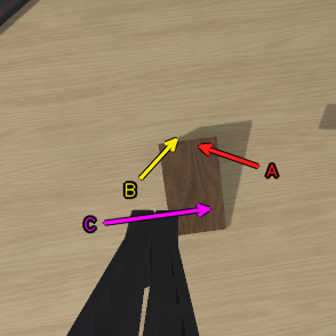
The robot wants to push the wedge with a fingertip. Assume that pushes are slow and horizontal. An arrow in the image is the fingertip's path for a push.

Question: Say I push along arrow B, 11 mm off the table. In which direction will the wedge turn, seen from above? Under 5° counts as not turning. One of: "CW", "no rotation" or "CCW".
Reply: CW
